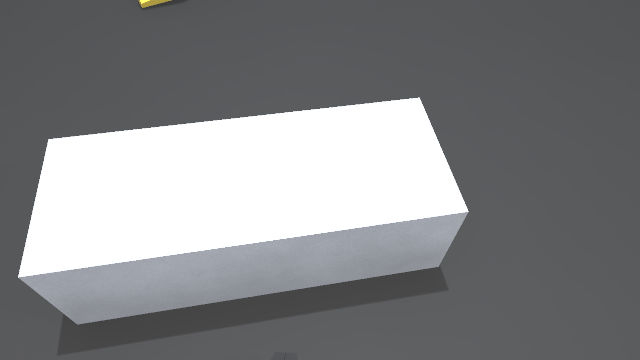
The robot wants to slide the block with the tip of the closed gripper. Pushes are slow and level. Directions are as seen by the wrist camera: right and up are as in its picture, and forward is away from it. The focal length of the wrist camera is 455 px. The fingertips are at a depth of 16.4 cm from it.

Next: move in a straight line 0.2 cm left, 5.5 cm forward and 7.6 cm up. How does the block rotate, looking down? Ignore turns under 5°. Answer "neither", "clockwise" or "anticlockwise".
anticlockwise

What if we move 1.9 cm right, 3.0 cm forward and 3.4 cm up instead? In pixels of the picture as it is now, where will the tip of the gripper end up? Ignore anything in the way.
(336, 250)

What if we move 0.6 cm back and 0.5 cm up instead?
(284, 350)
